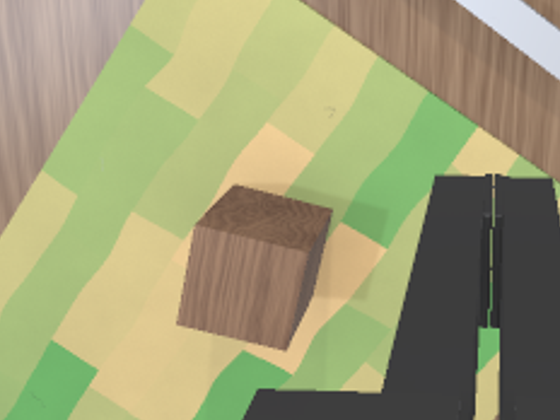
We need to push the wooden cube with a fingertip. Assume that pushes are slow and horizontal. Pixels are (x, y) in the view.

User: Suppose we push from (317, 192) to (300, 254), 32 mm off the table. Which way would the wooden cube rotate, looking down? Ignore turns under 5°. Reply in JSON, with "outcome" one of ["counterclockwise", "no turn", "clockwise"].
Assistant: {"outcome": "clockwise"}
